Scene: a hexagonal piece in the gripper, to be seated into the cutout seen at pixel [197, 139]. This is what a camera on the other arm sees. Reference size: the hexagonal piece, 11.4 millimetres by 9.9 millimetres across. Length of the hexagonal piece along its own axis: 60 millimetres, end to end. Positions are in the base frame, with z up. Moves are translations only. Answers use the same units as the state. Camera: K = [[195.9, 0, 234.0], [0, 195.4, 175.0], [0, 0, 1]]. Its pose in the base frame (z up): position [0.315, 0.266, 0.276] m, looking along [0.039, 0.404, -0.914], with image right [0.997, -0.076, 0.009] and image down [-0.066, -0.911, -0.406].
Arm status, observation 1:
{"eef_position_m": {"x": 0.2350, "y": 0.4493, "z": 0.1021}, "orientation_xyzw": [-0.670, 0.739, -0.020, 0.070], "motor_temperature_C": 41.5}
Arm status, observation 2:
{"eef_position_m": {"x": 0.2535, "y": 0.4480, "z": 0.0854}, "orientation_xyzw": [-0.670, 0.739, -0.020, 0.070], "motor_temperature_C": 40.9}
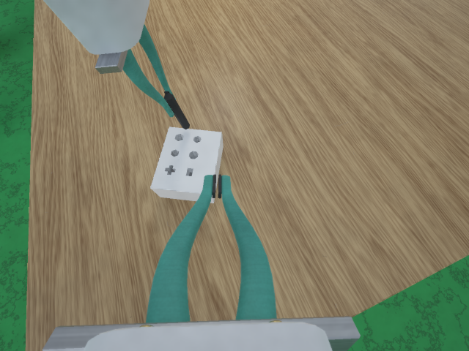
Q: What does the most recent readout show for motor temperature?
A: 40.9 C

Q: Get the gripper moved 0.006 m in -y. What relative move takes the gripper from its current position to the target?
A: {"x": 0.0000, "y": -0.0060, "z": 0.0000}

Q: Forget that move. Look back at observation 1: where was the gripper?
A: {"x": 0.2350, "y": 0.4493, "z": 0.1021}
